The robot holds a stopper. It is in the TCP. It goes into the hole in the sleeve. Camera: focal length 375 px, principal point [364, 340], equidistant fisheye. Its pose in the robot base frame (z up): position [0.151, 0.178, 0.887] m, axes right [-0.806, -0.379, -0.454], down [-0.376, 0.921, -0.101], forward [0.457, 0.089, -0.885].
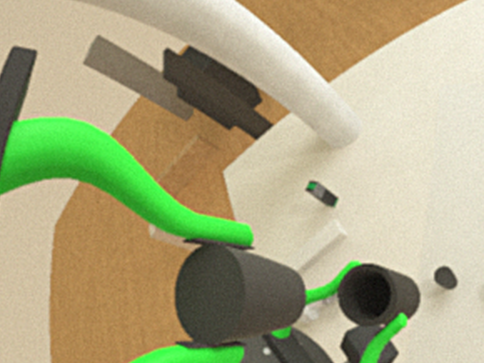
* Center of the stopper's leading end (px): [278, 297]
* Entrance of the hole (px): [366, 294]
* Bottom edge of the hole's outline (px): [363, 320]
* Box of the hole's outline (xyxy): [342, 268, 391, 320]
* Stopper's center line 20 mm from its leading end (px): [238, 295]
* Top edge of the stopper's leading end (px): [281, 264]
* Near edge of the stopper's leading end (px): [306, 299]
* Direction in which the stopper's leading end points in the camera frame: [0.36, -0.07, 0.93]
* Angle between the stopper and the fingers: 15 degrees
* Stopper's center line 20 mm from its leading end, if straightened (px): [238, 295]
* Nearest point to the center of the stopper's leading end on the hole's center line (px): [290, 286]
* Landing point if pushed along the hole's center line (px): [357, 301]
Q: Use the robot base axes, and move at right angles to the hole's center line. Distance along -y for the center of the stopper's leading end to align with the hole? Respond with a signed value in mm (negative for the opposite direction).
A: 4.6
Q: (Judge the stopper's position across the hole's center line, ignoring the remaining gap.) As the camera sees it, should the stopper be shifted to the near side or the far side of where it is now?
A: the near side
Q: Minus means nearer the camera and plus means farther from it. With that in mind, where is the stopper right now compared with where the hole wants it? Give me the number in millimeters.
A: +4.2 mm
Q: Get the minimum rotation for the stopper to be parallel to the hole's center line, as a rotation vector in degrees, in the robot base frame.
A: [0, 0, 0]
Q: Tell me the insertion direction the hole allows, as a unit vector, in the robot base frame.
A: [0.17, -0.12, -0.98]
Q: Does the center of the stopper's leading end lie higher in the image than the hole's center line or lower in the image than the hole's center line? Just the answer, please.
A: Lower
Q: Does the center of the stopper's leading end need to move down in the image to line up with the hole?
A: No
